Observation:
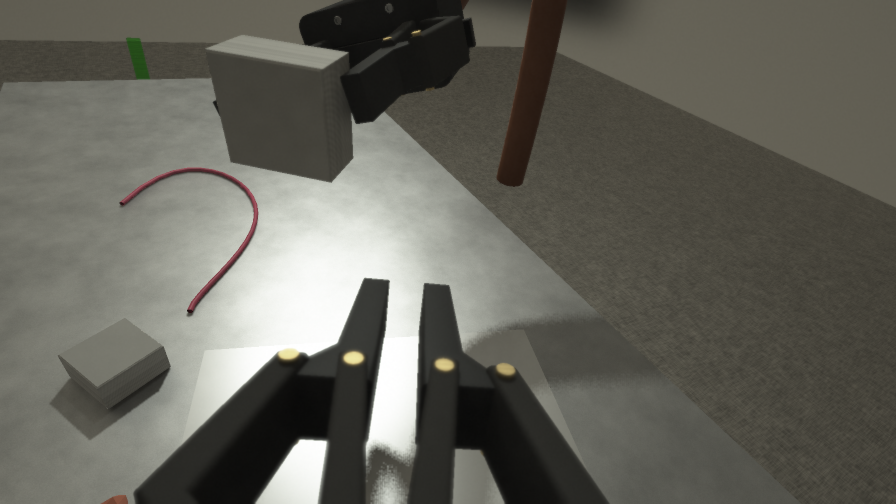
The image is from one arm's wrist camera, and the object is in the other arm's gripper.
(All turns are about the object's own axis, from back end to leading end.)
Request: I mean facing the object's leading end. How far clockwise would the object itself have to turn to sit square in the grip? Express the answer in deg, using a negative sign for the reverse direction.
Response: -19
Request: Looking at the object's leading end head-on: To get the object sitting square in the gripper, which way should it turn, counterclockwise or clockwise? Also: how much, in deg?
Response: Counterclockwise, 19°
